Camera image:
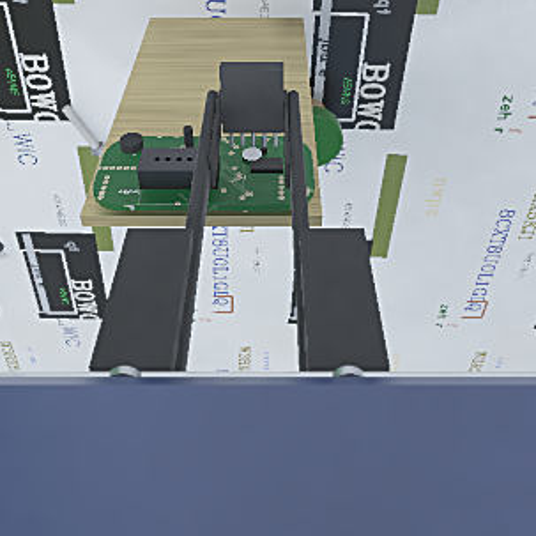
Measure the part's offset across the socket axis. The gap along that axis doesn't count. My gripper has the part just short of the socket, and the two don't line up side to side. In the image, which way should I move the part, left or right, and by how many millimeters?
Left, 23.9 mm
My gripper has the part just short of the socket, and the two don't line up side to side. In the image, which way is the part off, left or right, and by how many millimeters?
Right, 23.9 mm
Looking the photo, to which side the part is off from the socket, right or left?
Right
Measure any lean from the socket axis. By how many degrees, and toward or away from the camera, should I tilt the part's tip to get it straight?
3 degrees, toward the camera.
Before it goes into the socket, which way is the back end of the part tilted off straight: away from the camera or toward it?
The back end is tilted 3° toward the camera.
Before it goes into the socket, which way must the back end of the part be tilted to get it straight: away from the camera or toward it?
The back end must be tilted 3° away from the camera.
